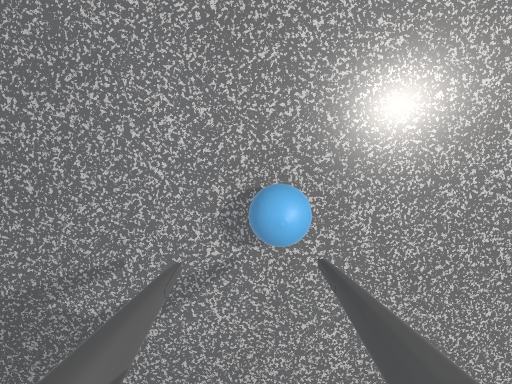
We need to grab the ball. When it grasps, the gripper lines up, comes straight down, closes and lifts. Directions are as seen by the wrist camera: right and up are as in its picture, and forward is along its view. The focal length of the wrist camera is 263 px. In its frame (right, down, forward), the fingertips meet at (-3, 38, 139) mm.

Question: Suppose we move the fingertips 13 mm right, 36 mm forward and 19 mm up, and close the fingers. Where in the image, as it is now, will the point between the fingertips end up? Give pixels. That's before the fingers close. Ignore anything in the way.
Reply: (271, 220)

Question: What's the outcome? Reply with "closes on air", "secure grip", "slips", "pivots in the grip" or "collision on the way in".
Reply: secure grip
